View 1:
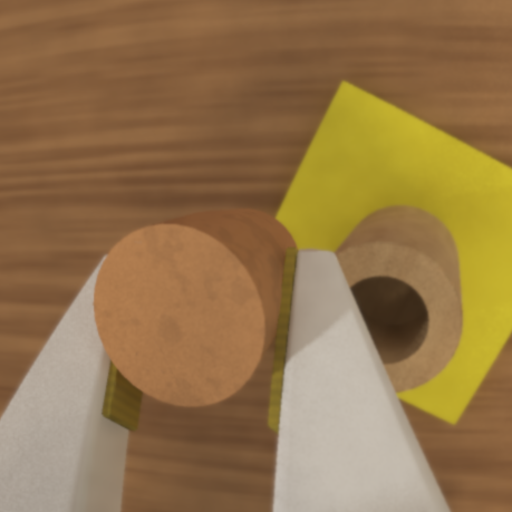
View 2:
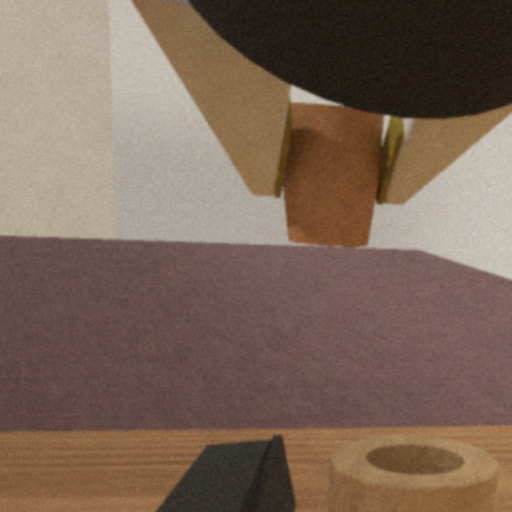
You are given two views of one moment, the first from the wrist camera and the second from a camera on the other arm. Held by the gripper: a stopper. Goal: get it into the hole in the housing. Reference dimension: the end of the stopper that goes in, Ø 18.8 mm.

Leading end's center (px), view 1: [247, 263]
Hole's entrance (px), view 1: [382, 321]
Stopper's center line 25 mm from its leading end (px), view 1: [177, 316]
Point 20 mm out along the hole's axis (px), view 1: [370, 357]
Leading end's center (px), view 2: [328, 242]
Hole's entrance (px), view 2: [415, 459]
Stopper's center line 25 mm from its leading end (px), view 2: [332, 111]
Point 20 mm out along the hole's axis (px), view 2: [420, 358]
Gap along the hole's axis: 39 mm
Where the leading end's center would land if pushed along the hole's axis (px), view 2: [323, 429]
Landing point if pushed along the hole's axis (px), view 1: [306, 218]

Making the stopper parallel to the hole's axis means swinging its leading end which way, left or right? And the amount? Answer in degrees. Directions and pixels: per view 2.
0°

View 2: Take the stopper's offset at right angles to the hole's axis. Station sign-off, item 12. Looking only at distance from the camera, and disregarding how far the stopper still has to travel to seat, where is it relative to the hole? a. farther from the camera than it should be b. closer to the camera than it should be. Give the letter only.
a

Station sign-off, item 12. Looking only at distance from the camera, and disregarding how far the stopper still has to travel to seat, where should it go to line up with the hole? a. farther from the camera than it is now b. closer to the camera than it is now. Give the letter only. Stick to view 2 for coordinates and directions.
b
